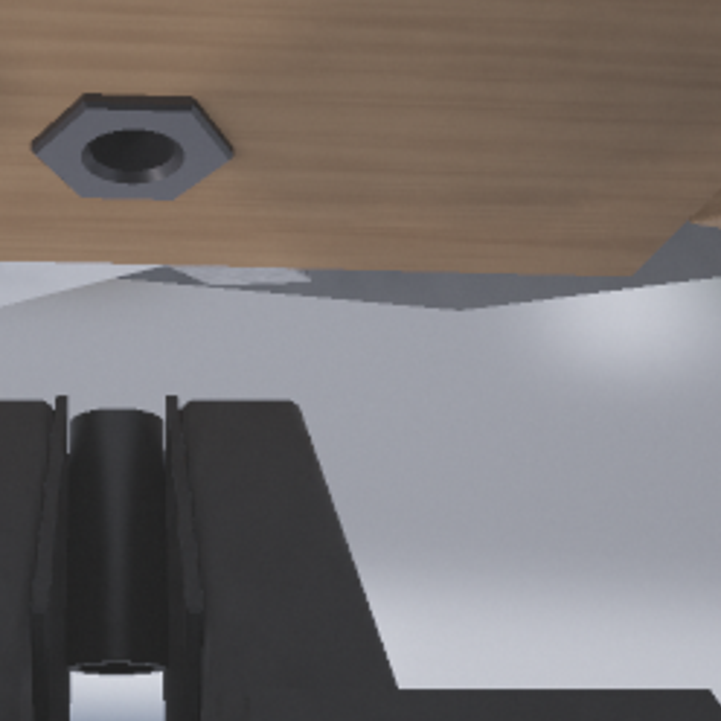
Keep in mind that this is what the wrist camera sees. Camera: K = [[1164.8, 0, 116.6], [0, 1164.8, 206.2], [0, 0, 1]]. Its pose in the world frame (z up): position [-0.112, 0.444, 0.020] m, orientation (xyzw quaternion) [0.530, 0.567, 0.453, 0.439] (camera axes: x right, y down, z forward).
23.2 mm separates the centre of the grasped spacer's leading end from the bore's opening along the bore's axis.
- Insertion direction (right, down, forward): [0.00, -0.87, 0.49]
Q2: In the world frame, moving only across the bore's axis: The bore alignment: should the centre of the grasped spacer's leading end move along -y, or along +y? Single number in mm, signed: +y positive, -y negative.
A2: 1.4
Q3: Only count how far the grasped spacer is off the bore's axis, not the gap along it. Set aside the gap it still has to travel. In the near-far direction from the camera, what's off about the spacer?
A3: It's too near the camera.
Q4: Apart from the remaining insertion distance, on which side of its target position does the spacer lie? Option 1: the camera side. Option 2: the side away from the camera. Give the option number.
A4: 1
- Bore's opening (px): (132, 157)
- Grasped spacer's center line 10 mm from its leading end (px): (117, 570)
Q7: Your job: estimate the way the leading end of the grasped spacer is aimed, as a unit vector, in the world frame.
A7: [0.30, 0.00, -0.95]
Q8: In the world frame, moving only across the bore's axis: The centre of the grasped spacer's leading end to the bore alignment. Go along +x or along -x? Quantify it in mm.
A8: 2.1 mm +x
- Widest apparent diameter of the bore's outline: 85 px
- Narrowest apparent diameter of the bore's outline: 44 px
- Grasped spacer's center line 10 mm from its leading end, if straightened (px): (117, 570)
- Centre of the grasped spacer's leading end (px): (117, 423)
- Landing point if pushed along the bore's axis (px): (117, 143)
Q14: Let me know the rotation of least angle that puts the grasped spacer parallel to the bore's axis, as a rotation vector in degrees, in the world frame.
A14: [0, 0, 0]
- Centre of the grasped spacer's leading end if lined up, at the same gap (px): (134, 433)
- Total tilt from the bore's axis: 0°
